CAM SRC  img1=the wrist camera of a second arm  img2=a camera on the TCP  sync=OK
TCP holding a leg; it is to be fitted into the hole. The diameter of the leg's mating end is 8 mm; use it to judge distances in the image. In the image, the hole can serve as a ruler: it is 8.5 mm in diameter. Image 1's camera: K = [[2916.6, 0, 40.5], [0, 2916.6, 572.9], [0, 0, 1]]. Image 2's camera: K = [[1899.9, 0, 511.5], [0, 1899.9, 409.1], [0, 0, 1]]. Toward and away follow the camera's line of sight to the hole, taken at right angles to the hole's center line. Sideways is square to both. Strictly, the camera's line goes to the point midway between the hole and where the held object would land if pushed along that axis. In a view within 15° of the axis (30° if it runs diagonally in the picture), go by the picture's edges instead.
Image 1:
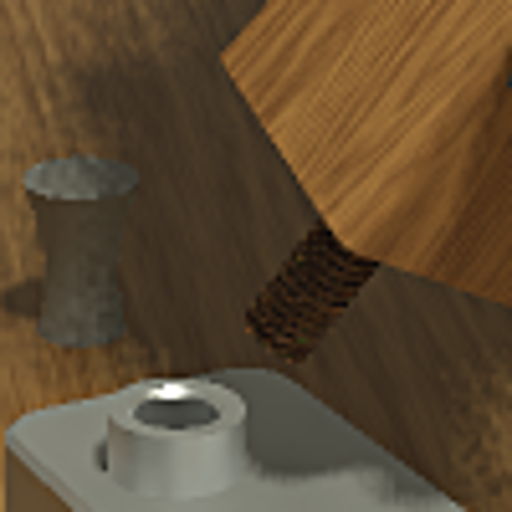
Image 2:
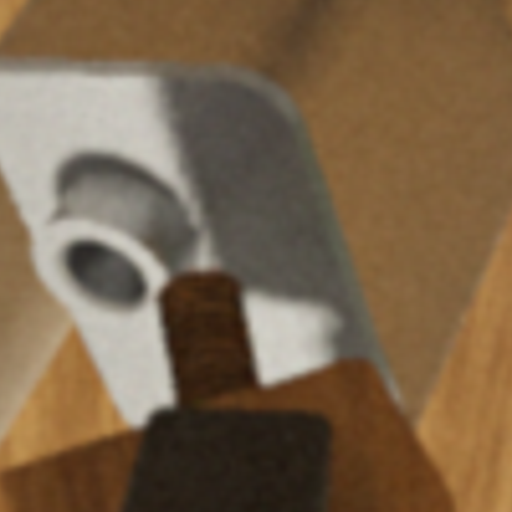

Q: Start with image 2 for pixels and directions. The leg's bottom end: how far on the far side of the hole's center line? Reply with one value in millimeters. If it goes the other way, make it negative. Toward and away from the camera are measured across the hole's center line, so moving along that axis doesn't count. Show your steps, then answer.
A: Image 2: tip at [197, 291], hole at [102, 276]
Image 1: tip at [274, 338], hole at [176, 407]
Let g be the gap along the axis, d the offset away from image 2's camera, and s the offset to the right in image 2
s ≈ 7.9 mm
In image 2 it looks -3.2 mm out along the axis: 0.8 g + 0.6 d - 0.02 s = -3.2
In image 1 it looks 7.2 mm out along the axis: 0.9 g - 0.42 d - 0.09 s = 7.2
Solving: g = 4.0 mm, d = -10.4 mm
So: -10.4
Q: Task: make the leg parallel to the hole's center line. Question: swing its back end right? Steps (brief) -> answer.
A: Tip at [197, 291]
10 mm back along its center line: [217, 388]
If it were straight, that would be at [151, 372]
The difference has a component of 64.9 px right
At about 11.85 px/mm, that's 64.9 / 11.85 = 5.5 mm
Its back end leans asin(5.5 / 10) = 33° that way, so its tip points left
So: No
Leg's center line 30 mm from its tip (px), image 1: [452, 110]
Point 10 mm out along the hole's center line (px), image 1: [177, 315]
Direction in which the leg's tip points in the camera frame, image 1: [-0.54, 0.69, 0.48]
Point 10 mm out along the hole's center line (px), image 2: [55, 352]
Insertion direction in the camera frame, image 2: [0.29, -0.72, 0.63]
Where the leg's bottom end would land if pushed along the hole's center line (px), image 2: [215, 262]
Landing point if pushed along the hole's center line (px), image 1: [272, 373]
